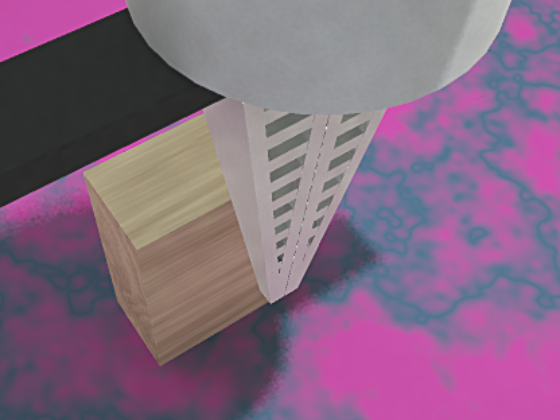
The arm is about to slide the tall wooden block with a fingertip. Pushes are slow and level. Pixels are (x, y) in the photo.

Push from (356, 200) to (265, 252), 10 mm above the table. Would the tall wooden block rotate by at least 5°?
No
